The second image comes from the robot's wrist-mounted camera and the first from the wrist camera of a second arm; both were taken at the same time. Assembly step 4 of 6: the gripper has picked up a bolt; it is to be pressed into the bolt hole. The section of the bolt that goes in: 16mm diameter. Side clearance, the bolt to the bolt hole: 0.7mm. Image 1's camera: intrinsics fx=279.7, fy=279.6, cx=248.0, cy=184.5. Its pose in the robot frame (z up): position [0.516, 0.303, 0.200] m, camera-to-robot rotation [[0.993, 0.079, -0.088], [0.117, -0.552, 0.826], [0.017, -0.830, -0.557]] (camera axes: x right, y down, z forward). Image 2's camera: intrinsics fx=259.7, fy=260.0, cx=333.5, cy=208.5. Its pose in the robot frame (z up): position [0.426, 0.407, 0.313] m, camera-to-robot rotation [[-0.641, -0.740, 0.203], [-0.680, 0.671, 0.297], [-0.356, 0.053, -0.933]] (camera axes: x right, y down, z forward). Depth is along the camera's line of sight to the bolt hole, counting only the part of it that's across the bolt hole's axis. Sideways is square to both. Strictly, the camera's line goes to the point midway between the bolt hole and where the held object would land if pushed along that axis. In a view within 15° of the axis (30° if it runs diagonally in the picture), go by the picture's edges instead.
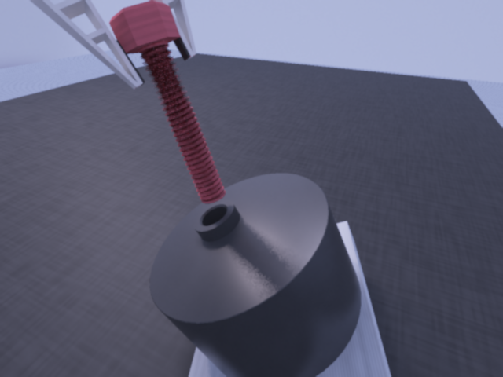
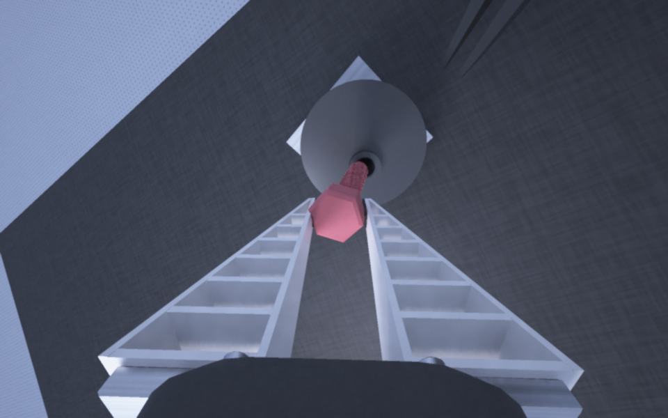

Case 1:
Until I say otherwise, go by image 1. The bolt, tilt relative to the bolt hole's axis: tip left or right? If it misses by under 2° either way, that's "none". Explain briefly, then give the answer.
Tip at (213, 197)
50 mm back along its center line: (181, 118)
If it were straight, that would be at (167, 125)
The difference has a component of 15.9 px right
At about 1.89 px/mm, that's 15.9 / 1.89 = 8.4 mm
Its tail end leans asin(8.4 / 50) = 10° that way, so its tip points left
So: left
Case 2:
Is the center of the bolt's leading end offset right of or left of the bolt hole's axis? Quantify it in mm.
6.0 mm right
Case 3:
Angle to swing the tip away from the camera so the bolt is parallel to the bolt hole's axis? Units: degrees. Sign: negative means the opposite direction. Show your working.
If it were straight, the bolt would be seen about 64° from end-on
It's seen about 67° from end-on
Its tail end leans 67 - 64 = 3° away from the camera, so its tip points towards the camera
So: 3
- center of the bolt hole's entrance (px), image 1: (213, 214)
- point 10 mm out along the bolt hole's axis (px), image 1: (205, 202)
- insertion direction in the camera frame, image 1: [0.43, 0.78, 0.46]
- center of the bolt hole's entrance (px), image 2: (365, 167)
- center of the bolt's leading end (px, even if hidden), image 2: (358, 170)
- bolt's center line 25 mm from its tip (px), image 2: (354, 178)
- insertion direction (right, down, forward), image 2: [0.03, -0.38, 0.93]
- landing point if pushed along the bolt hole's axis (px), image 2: (358, 168)
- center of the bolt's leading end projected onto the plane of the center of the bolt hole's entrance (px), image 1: (220, 208)
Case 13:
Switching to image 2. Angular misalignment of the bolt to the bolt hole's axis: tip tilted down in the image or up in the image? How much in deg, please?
0°
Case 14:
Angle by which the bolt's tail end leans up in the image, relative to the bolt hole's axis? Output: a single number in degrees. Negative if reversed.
0
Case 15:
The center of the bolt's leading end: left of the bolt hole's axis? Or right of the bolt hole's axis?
left
